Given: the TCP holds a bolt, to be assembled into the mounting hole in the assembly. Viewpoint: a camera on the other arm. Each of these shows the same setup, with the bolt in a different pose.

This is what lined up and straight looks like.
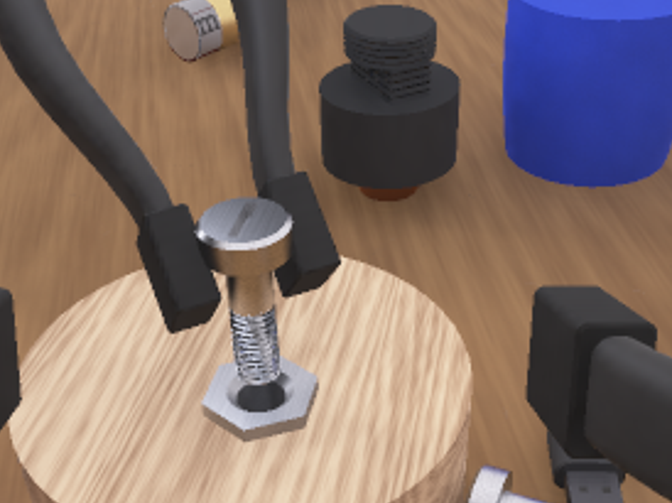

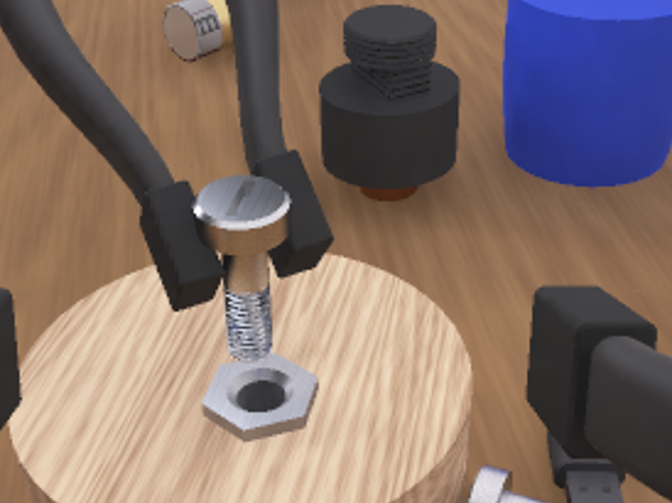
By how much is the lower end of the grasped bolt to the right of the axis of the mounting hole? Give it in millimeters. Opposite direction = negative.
-1
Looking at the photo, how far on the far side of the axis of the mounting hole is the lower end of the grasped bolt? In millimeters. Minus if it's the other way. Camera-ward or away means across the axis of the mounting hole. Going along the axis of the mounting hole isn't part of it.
4
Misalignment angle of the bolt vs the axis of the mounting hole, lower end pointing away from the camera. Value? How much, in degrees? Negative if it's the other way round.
2
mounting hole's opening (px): (260, 389)

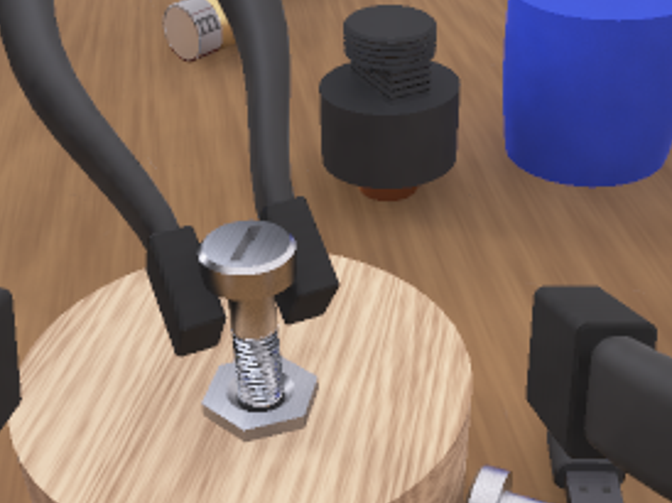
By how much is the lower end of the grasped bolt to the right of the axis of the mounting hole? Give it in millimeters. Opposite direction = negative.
0
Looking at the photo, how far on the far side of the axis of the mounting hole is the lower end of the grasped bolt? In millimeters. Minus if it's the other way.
-4
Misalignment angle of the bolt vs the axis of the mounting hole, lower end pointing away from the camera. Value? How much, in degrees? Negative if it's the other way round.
0
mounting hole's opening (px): (260, 389)

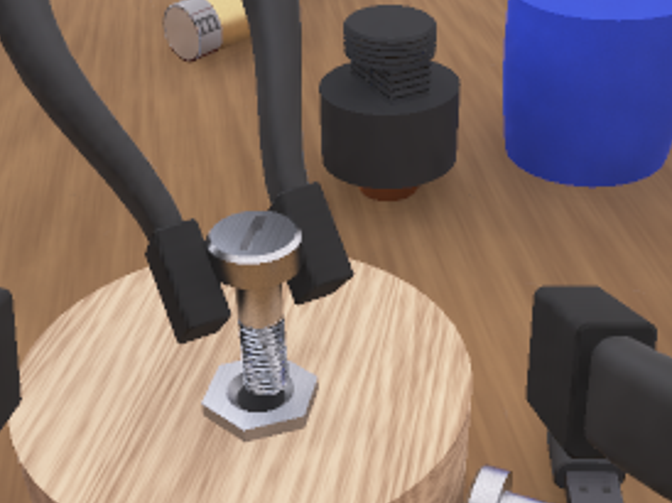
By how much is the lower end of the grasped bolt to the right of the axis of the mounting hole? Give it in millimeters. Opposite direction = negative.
2
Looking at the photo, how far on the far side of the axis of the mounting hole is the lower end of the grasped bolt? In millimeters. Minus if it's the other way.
0
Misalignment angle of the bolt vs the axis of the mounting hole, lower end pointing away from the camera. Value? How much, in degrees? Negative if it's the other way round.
0
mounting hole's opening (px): (260, 389)

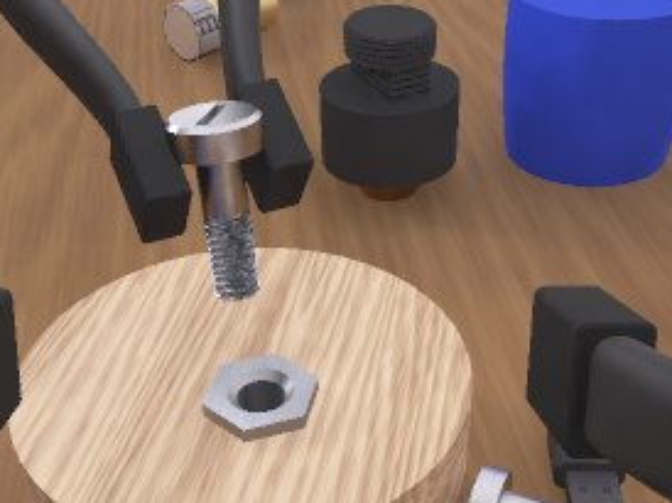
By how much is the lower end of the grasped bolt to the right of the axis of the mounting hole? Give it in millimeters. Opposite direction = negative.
-3
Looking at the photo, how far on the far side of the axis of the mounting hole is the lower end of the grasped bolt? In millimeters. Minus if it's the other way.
7
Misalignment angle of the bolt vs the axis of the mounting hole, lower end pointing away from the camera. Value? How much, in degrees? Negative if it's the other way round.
-9
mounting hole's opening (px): (260, 389)

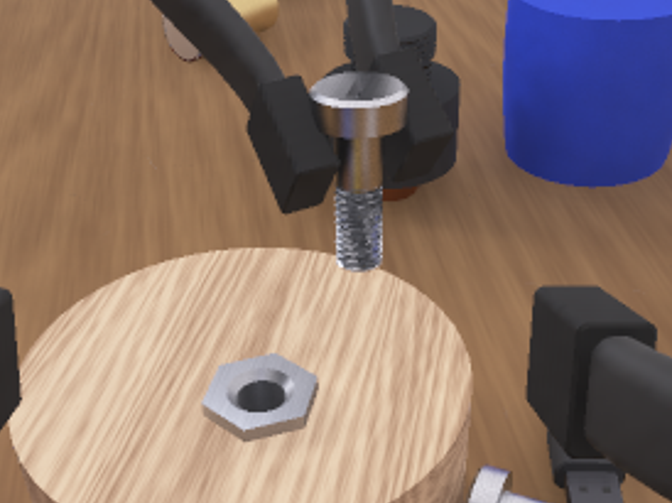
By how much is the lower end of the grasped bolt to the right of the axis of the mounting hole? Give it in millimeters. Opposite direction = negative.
23
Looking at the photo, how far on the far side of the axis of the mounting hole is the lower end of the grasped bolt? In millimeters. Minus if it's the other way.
11
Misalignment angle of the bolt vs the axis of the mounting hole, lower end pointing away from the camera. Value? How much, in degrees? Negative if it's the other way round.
-5
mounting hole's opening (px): (260, 389)

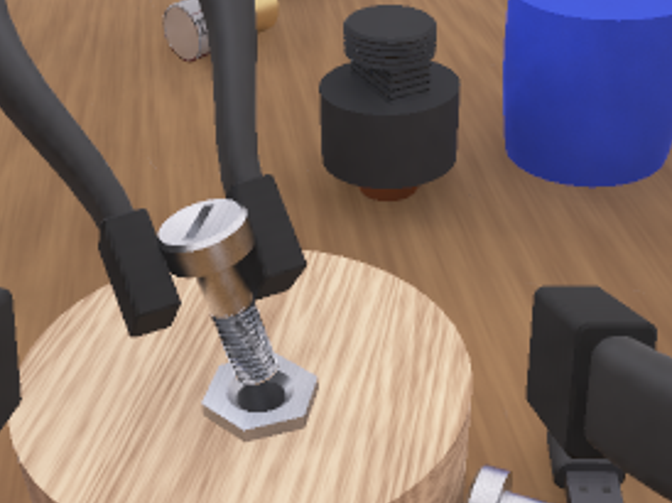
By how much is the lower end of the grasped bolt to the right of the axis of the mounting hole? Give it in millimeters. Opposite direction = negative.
0
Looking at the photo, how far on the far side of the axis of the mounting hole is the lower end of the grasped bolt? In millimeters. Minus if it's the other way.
0
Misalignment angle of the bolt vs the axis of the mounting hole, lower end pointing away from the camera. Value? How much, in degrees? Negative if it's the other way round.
-4
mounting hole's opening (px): (260, 389)

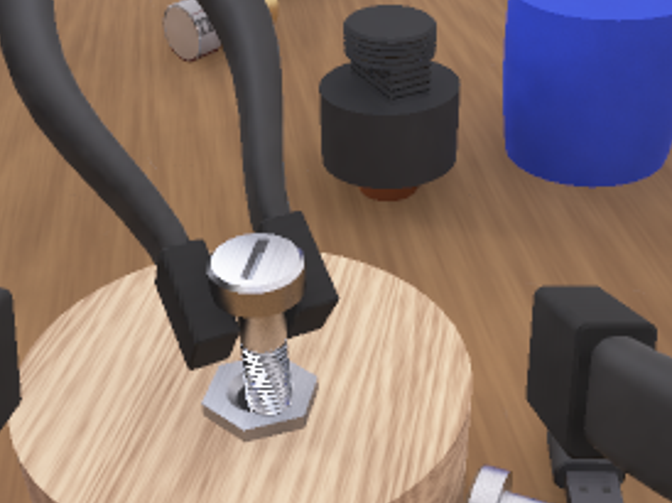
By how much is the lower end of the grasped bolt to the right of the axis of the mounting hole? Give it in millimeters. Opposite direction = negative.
2
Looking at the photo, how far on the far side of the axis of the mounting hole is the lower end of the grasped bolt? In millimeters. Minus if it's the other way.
-5
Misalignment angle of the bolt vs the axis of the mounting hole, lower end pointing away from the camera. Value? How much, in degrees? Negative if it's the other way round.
3
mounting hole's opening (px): (260, 389)
